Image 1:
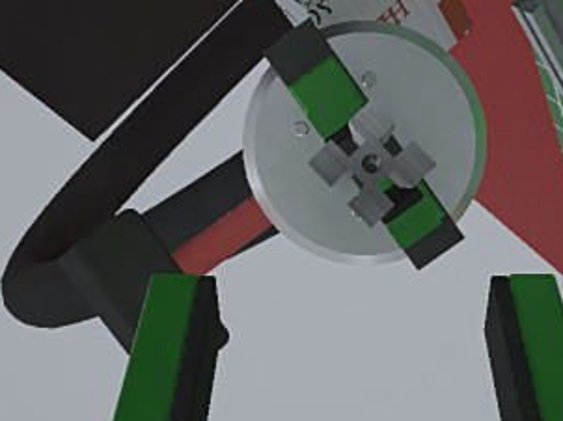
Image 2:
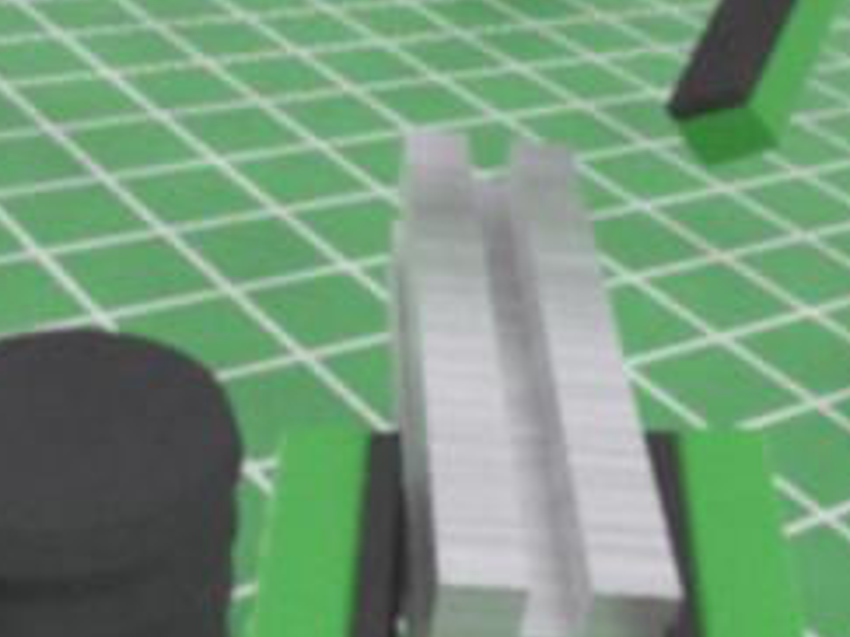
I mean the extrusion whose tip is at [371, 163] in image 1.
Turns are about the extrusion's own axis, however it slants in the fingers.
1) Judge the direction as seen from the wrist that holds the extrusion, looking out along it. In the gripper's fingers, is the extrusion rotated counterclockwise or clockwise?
clockwise

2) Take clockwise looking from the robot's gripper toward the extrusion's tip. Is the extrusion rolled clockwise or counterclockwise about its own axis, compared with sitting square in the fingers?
clockwise

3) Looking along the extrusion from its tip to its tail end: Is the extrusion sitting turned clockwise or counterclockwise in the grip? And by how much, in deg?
counterclockwise, 9°
